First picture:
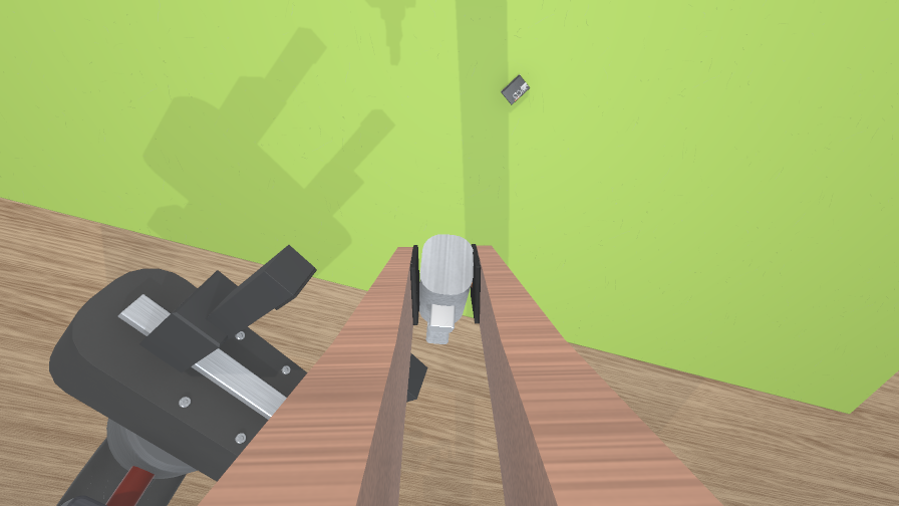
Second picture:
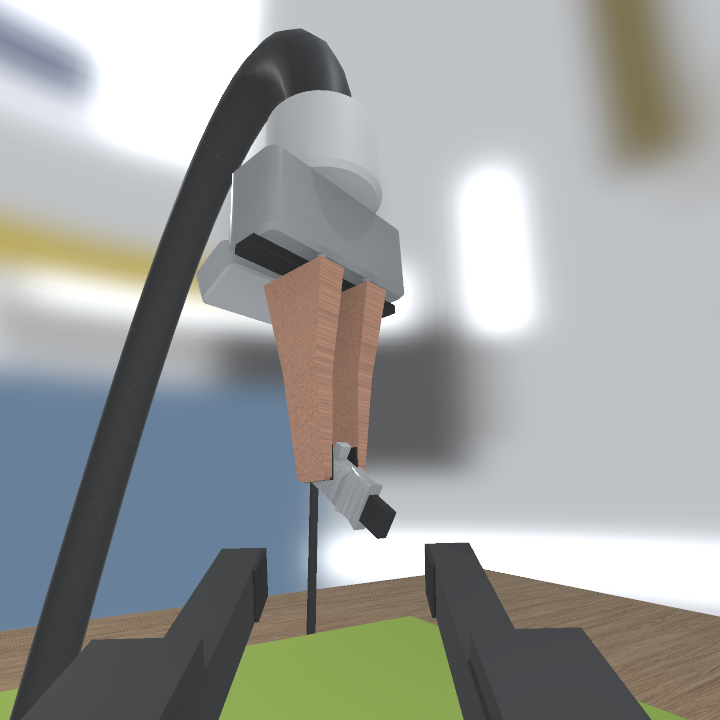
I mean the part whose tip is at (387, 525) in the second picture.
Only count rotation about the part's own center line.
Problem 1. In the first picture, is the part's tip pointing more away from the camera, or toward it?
Away

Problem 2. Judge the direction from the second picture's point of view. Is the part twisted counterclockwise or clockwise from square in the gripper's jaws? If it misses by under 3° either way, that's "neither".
Counterclockwise

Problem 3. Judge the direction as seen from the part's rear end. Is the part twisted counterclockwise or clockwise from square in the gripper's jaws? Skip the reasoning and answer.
Clockwise
